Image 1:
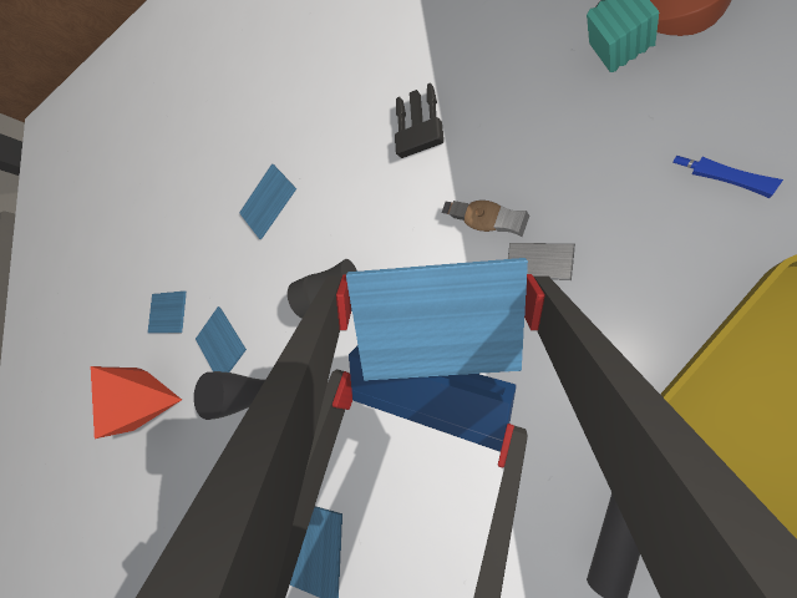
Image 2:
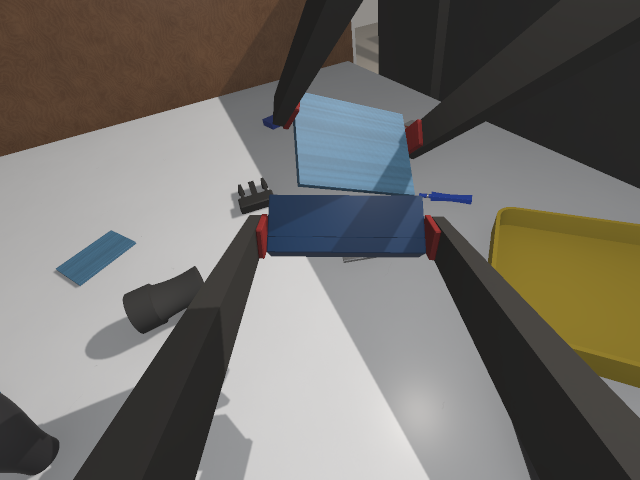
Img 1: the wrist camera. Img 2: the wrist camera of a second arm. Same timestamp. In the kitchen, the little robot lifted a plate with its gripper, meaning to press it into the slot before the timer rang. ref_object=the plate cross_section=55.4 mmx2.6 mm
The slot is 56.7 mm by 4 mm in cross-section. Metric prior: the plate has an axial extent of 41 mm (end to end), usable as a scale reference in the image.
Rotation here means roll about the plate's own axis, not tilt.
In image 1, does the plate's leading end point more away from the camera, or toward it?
Away
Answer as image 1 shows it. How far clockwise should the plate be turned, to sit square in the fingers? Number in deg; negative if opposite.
0
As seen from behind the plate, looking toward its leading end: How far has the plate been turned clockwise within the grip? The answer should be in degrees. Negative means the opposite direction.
0
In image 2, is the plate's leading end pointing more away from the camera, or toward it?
Toward
